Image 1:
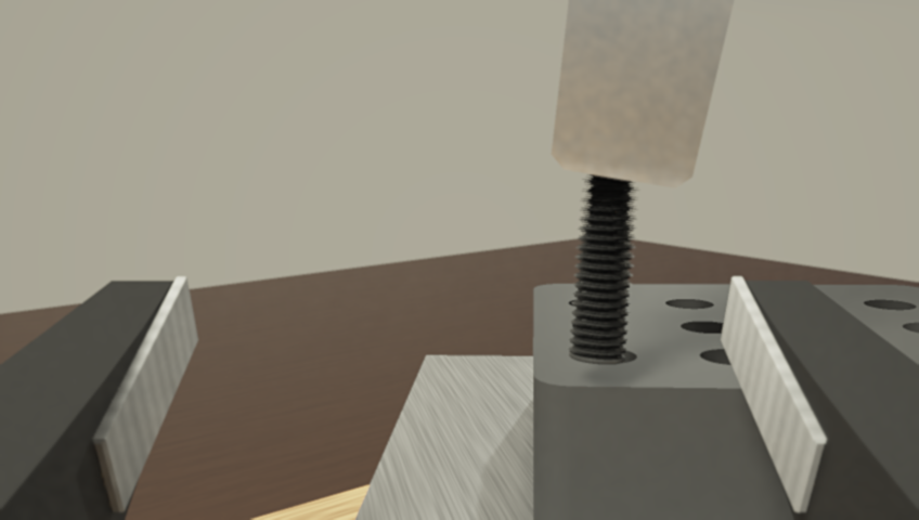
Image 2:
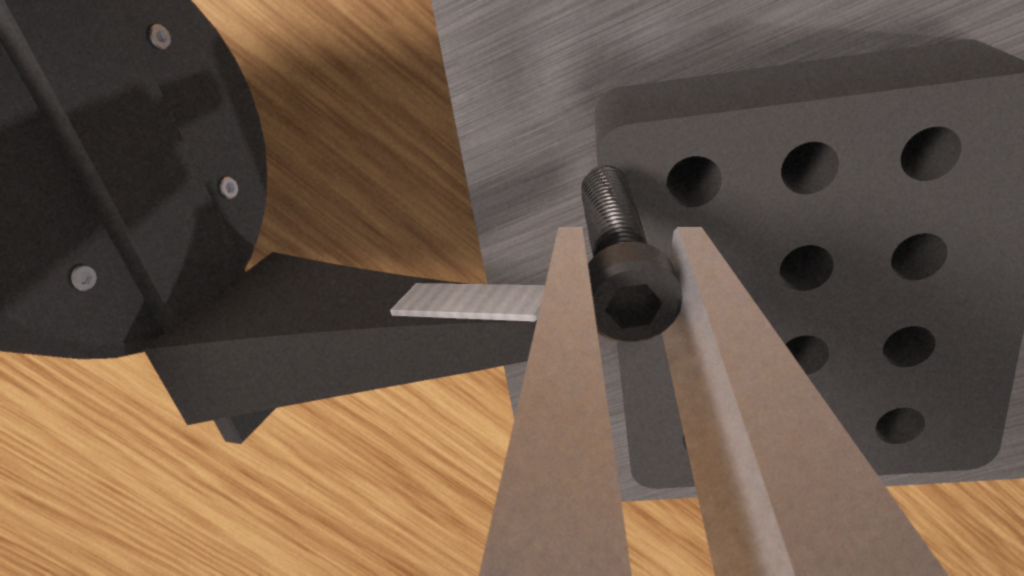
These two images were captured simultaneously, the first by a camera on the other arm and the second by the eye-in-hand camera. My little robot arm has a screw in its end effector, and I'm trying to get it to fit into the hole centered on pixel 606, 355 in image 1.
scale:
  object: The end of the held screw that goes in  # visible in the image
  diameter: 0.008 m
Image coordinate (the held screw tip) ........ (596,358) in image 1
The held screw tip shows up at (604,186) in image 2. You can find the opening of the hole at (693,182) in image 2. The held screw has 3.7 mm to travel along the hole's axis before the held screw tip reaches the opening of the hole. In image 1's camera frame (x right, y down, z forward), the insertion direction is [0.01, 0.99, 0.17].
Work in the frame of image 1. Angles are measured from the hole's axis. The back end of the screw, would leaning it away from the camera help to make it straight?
No
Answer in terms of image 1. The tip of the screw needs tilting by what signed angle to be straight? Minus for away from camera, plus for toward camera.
-4°
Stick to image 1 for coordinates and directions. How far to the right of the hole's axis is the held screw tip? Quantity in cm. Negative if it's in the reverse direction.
-0.15
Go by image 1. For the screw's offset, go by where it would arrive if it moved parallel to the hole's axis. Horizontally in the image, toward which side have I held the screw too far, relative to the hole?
The left.
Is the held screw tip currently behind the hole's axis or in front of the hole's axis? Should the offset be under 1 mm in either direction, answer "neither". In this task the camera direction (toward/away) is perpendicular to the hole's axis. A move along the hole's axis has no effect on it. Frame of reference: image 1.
in front
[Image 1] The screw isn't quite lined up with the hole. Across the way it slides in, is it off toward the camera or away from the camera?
toward
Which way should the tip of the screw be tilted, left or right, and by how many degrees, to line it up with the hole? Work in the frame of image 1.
Right, 4 degrees
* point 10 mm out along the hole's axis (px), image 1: (607,291)
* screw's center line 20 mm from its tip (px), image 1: (608,212)
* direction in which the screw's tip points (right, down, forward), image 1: [-0.06, 0.99, 0.11]
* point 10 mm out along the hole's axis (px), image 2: (702,205)
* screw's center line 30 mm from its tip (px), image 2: (628,284)
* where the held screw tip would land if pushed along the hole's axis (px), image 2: (603,178)
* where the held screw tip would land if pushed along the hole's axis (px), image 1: (596,384)
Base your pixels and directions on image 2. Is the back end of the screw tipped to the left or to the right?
right
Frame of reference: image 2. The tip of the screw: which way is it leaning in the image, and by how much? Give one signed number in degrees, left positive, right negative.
3°
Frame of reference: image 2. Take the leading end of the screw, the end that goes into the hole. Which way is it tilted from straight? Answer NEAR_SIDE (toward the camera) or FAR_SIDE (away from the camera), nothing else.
NEAR_SIDE
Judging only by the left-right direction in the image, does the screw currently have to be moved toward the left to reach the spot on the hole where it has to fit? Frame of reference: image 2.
No
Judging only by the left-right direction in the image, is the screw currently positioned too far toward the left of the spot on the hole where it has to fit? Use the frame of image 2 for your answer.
Yes
